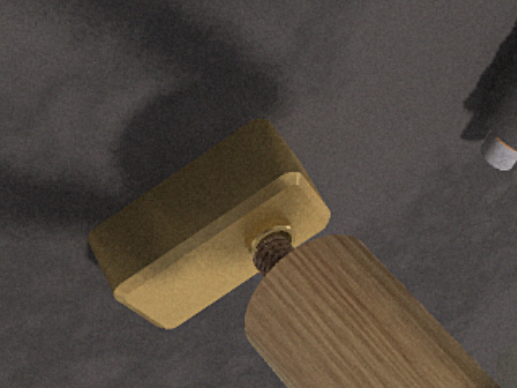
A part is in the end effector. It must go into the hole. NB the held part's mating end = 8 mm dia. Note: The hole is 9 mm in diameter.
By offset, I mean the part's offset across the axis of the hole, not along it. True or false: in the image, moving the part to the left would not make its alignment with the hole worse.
False

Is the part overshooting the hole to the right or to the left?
left

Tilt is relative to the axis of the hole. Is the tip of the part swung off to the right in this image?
No.

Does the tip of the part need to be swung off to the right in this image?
Yes.

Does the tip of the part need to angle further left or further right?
Further right

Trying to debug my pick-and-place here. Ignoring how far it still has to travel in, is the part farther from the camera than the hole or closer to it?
Closer

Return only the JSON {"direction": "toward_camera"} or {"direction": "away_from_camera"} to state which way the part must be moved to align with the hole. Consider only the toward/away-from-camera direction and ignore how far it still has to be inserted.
{"direction": "away_from_camera"}

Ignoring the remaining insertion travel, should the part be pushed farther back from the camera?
Yes.

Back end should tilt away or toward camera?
away

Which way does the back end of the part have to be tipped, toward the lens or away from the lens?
Away from the lens

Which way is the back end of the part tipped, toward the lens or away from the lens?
Toward the lens
